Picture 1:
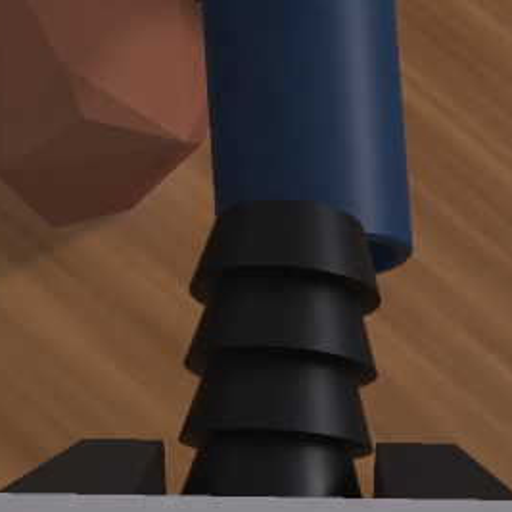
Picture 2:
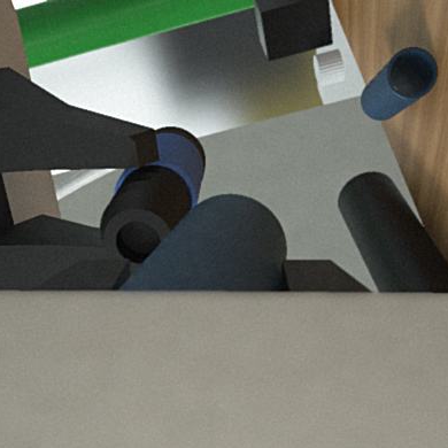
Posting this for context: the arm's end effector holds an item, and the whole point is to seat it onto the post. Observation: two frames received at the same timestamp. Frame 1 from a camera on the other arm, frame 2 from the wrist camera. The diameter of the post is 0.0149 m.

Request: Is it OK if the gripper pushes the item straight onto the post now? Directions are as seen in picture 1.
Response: Not yet. Swing the item's rear end 7° right and 5° to the far side, pivoting on its leading end. Shift the item 2 mm left and 15 mm to the near side. Then slide it straight on.
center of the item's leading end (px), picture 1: x=315, y=262
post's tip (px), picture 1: x=289, y=228
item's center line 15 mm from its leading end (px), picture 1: x=304, y=102
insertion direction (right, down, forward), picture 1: [-0.06, 0.99, -0.12]
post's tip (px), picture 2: x=138, y=242
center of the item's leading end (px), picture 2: x=230, y=249
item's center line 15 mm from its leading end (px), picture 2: x=219, y=276
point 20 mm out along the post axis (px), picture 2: x=117, y=293
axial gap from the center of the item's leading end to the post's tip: 3 mm
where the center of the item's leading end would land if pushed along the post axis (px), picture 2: x=230, y=243
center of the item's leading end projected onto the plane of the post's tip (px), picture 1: x=314, y=290
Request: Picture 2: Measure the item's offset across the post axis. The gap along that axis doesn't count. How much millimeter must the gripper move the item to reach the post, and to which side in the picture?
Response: 15 mm to the left
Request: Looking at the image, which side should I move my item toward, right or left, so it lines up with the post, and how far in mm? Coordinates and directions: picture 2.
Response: Left, 15 mm
